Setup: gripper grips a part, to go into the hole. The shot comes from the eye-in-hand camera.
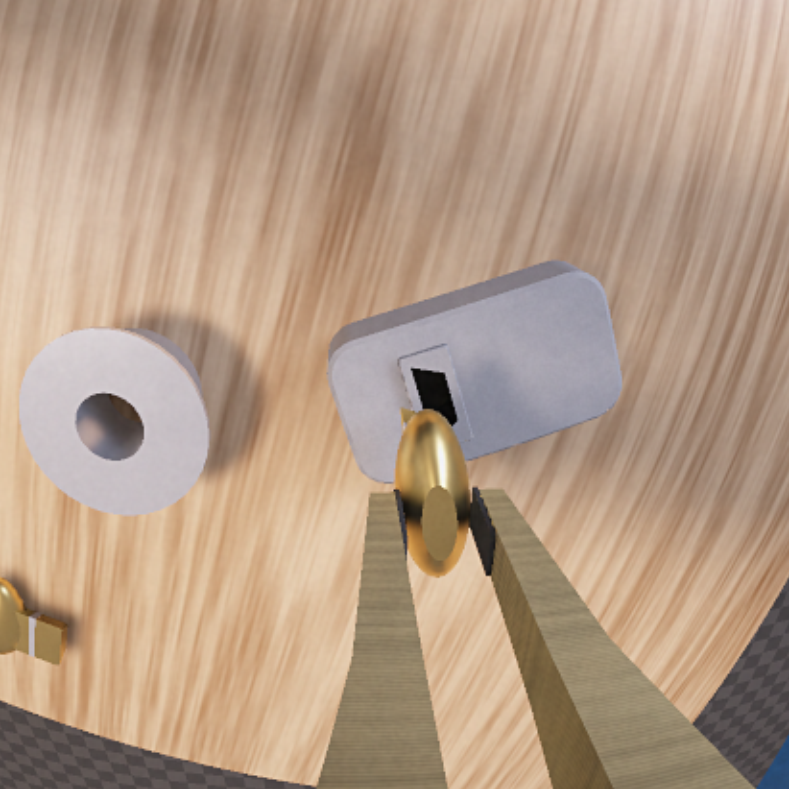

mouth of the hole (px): (436, 401)
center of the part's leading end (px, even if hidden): (418, 443)
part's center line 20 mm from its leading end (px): (428, 483)
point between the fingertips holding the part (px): (434, 506)
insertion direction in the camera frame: [0.01, -0.21, 0.98]
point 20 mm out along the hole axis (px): (448, 434)
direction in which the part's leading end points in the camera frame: [0.00, -0.21, 0.98]
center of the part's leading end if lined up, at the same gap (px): (442, 417)
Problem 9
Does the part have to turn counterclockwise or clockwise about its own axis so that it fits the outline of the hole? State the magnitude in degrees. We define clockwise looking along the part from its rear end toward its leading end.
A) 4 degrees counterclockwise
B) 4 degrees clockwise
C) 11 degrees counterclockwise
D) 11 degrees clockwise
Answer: C
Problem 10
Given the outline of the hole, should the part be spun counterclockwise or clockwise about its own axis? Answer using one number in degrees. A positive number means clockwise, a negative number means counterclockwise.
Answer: -11
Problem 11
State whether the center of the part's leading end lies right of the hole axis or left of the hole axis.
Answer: left
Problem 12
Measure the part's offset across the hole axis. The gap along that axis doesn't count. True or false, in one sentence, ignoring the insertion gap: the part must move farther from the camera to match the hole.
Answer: False, it must not move farther from the camera.
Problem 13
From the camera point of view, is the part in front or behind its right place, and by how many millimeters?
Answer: Behind, 5 mm
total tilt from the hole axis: 0 degrees
